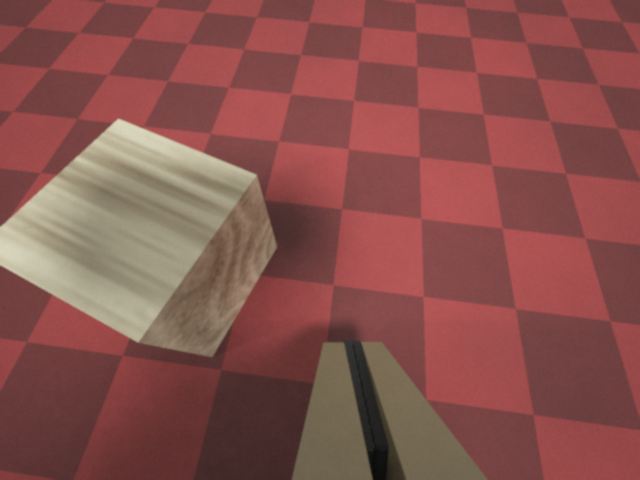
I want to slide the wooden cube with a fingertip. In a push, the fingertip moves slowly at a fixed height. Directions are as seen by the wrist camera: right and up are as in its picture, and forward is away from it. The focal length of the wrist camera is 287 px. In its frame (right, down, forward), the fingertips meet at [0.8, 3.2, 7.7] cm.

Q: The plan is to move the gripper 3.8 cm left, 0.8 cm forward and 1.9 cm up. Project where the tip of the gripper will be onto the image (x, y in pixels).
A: [220, 282]

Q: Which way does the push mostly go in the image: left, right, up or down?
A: left

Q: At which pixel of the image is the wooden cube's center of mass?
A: [169, 248]

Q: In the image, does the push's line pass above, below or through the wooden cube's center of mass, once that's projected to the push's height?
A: Through it

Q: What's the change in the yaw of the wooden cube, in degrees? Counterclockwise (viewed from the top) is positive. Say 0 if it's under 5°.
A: 0
